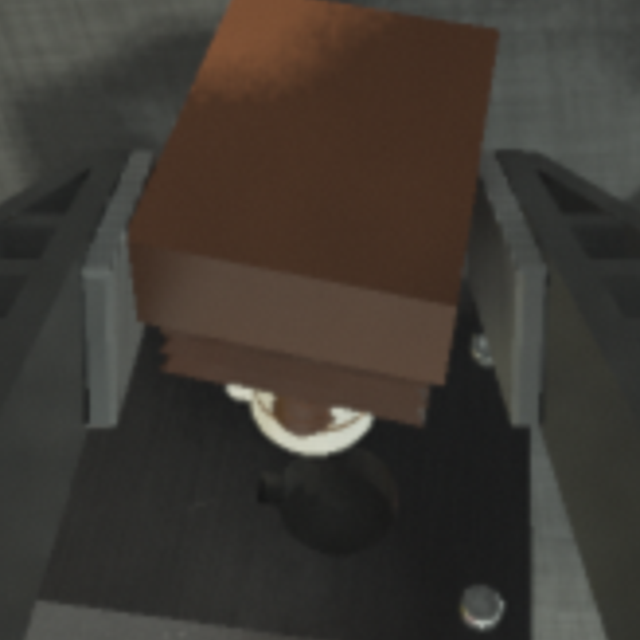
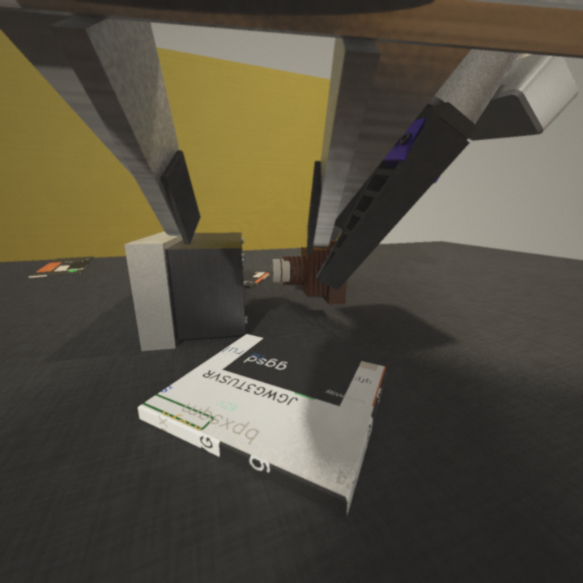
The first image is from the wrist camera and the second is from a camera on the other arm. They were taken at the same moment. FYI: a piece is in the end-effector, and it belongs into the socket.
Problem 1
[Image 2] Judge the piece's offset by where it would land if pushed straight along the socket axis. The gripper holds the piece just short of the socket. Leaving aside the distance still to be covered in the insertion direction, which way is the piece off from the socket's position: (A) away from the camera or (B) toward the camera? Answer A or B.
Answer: A

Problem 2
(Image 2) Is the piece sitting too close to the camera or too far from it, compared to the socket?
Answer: Too far

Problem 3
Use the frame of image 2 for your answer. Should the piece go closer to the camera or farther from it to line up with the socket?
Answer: Closer

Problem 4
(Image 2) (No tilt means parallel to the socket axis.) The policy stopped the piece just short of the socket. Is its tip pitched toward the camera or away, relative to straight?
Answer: Its tip is pitched away from the camera.
